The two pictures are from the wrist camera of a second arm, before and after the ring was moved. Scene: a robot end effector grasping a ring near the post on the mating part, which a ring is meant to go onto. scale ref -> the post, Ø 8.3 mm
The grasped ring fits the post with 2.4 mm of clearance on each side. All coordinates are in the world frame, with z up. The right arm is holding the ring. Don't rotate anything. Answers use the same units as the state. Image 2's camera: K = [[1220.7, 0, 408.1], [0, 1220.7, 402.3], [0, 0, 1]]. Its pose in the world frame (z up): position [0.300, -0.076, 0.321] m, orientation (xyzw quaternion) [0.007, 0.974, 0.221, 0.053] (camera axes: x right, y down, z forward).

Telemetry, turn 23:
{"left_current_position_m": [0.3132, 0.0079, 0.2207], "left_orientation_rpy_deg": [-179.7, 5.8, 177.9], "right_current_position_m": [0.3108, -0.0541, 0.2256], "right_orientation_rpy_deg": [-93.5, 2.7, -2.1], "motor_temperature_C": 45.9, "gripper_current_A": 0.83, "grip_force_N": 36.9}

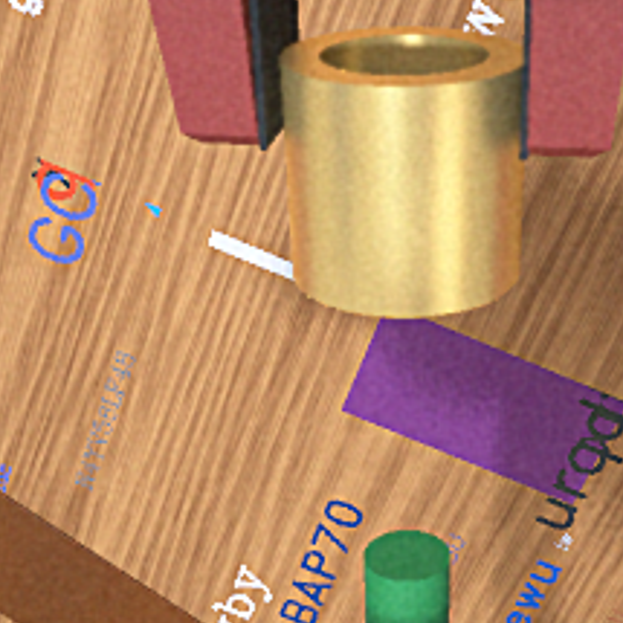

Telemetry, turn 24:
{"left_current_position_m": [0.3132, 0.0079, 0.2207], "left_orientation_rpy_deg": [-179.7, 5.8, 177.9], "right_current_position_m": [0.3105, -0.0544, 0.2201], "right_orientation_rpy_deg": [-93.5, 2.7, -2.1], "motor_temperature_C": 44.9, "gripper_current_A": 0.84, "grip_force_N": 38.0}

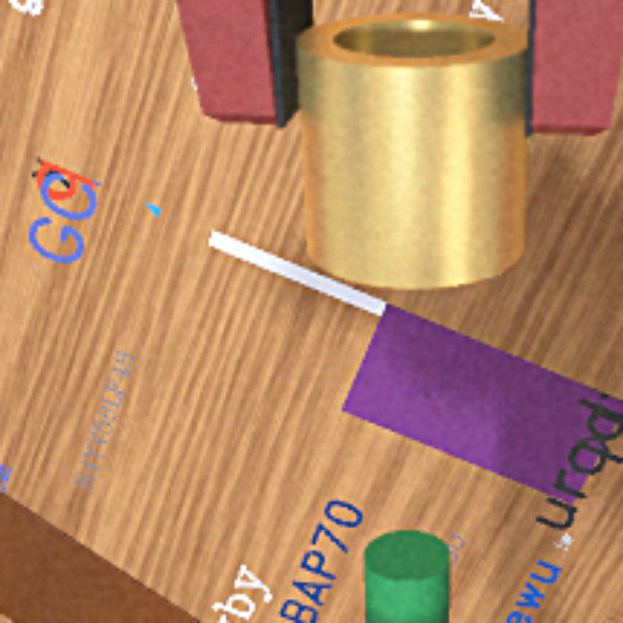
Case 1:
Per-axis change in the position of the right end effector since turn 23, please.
[-0.0003, -0.0003, -0.0055]
